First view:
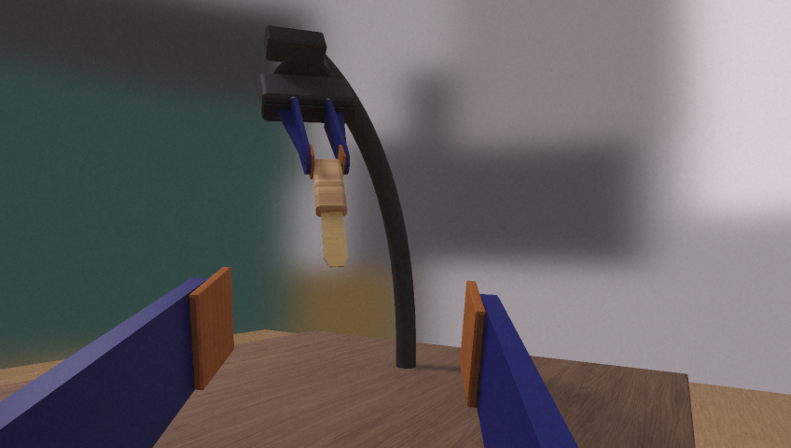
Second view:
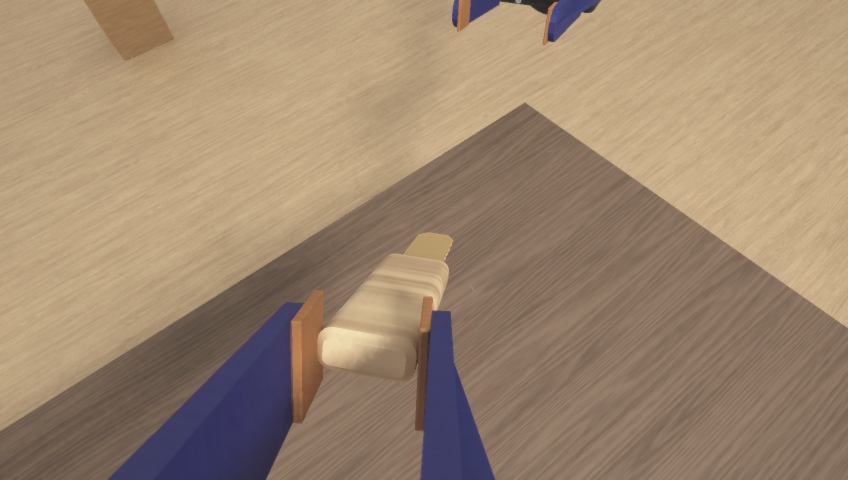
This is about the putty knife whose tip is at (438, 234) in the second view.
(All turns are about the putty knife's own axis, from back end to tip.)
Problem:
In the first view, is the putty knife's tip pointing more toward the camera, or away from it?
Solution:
toward
